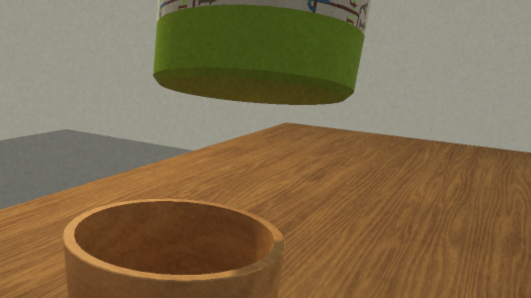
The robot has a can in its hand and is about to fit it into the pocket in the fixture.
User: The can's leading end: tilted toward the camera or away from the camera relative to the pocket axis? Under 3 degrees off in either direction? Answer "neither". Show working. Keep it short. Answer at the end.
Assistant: If it were straight, the can would be seen about 85° from end-on
It's seen about 97° from end-on
Its top leans 97 - 85 = 12° away from the camera, so its leading end points toward the camera
Final answer: Toward
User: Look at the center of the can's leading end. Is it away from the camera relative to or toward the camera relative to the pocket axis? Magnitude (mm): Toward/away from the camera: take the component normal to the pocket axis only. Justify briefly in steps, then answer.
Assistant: Leading end at (249, 92), pocket at (174, 231)
Gap along the axis ≈ 46.6 mm
Pushed straight in, it lands at (235, 227)
Its miss has a component of 7.9 px away from the camera
Scale that way ≈ 0.96 px/mm
Offset = 7.9 / 0.96 = 8.2 mm
Final answer: 8.2 mm away
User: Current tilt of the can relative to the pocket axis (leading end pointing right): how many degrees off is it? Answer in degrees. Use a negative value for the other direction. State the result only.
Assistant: -2
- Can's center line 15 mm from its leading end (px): (256, 42)
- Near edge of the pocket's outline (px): (164, 274)
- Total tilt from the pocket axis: 12 degrees
